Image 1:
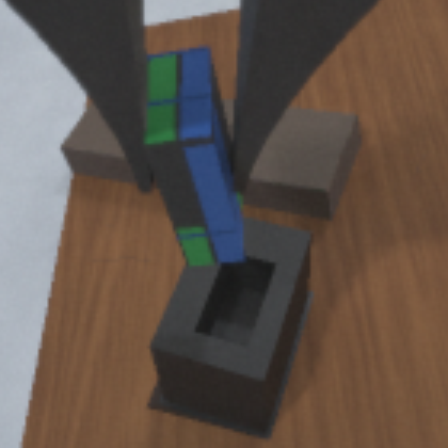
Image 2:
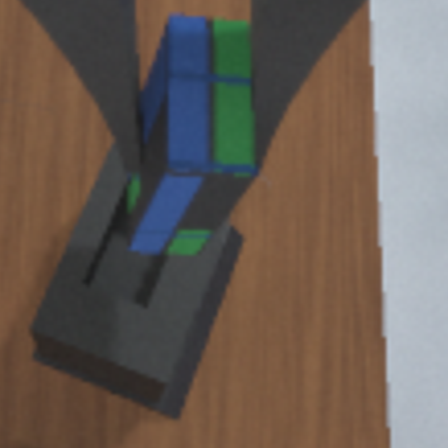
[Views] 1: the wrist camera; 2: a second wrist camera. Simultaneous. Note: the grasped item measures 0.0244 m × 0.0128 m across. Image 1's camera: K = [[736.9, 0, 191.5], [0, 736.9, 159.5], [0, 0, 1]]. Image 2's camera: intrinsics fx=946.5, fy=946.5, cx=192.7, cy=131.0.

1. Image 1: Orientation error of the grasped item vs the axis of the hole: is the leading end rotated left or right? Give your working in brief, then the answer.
Leading end at (214, 219)
30 mm back along its center line: (188, 131)
If it were straight, that would be at (204, 129)
The difference has a component of 15.5 px left
At about 4.98 px/mm, that's 15.5 / 4.98 = 3.1 mm
Its back end leans asin(3.1 / 30) = 6° that way, so its leading end points right
Answer: Right

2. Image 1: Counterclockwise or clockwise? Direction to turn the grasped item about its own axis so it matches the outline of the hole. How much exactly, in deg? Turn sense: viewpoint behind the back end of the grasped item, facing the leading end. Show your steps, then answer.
Across its leading end, its midline runs from (187, 222) to (242, 216)
Matched to the hole, that would run from (189, 214) to (240, 224)
So it's rolled about 21° counterclockwise
Answer: Clockwise, 21°

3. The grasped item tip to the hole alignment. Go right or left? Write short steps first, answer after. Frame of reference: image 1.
Leading end at (214, 219), hole at (236, 296)
Gap along the axis ≈ 34.2 mm
Pushed straight in, it lands at (223, 297)
Its miss has a component of 12.9 px left
Scale that way ≈ 3.77 px/mm
Offset = 12.9 / 3.77 = 3.4 mm
Answer: Right
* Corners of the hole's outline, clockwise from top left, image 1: (226, 250), (276, 263), (247, 347), (193, 331)
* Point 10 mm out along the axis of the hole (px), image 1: (234, 275)
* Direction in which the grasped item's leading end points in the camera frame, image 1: [0.20, 0.65, 0.74]
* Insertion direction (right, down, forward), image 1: [0.09, 0.66, 0.74]
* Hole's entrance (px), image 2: (138, 239)
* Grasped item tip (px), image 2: (164, 188)
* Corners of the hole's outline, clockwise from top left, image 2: (129, 174), (190, 198), (147, 308), (82, 283)
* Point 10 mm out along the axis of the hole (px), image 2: (140, 226)
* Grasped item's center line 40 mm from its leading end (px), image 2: (211, 95)
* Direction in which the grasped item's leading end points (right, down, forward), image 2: [-0.20, 0.39, 0.90]
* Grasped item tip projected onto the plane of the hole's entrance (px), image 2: (154, 240)

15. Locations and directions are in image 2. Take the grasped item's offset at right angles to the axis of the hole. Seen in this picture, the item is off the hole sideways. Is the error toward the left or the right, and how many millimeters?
Toward the right, 3.4 mm

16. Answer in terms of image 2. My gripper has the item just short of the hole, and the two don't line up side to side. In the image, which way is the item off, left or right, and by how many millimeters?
Right, 3.4 mm
